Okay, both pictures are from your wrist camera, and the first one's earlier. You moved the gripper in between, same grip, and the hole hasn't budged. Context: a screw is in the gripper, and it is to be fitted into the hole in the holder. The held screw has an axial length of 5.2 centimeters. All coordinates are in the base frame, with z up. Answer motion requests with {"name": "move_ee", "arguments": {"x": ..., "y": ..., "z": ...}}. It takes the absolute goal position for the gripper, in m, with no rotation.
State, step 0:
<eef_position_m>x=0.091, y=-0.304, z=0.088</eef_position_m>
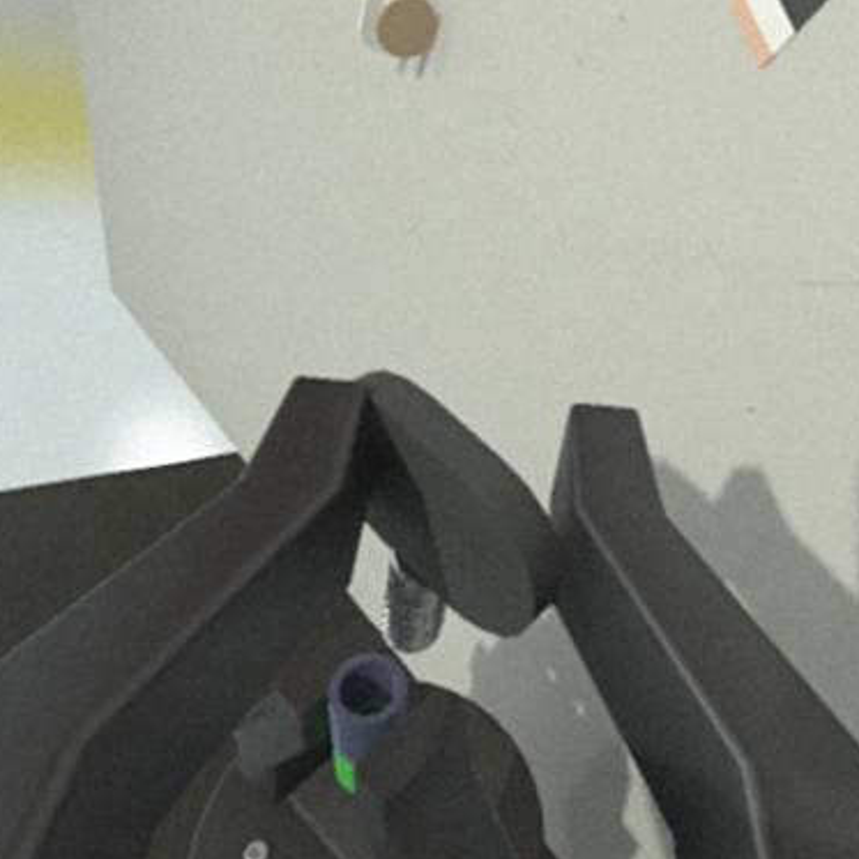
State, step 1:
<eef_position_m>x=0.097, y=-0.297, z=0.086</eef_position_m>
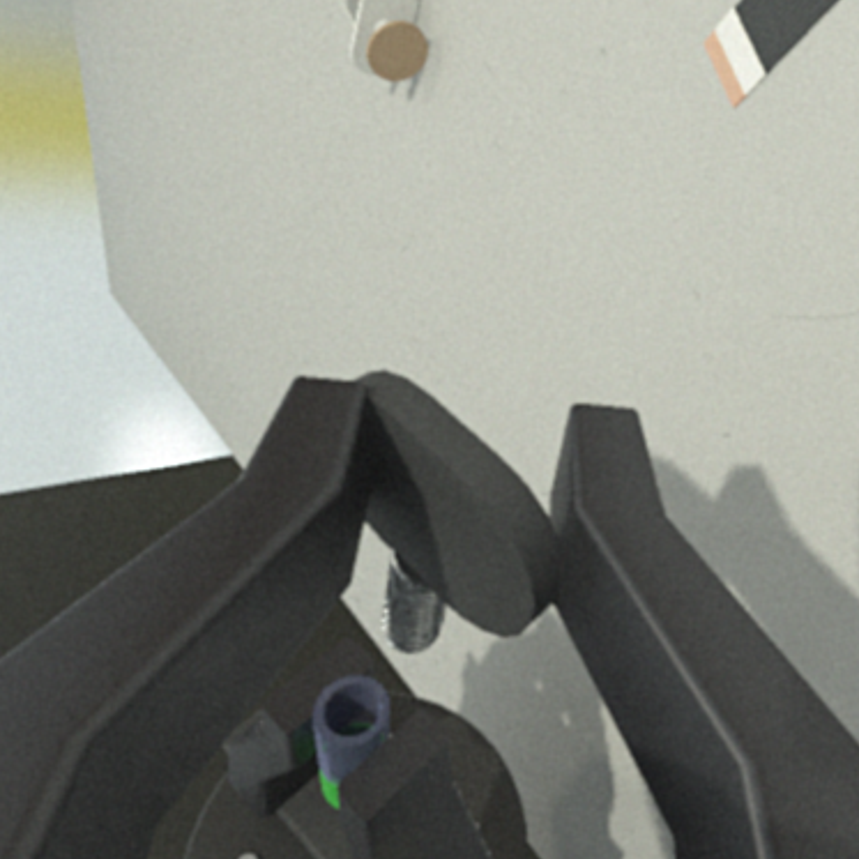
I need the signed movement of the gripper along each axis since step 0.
x=0.006, y=0.007, z=-0.002
